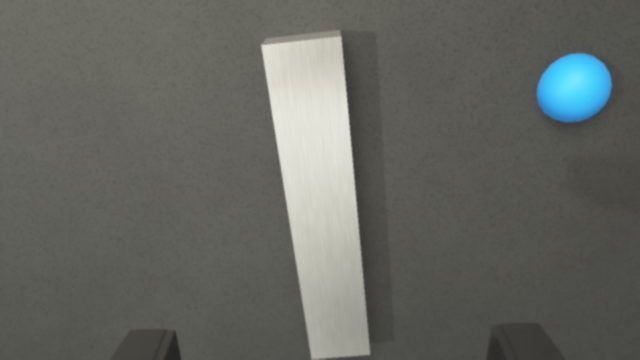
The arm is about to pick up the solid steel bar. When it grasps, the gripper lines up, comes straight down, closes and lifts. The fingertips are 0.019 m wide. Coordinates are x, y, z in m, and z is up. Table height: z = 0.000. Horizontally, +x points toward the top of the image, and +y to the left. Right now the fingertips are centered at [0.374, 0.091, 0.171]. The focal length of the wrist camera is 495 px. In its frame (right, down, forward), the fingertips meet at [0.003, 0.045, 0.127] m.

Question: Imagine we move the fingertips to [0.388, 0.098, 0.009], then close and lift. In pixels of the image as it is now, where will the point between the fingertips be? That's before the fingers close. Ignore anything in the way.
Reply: [315, 108]

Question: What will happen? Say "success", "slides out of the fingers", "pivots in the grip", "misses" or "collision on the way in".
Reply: pivots in the grip

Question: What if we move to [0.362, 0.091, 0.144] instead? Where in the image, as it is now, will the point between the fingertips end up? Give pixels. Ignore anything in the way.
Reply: [331, 319]

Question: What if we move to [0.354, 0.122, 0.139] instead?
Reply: [237, 327]
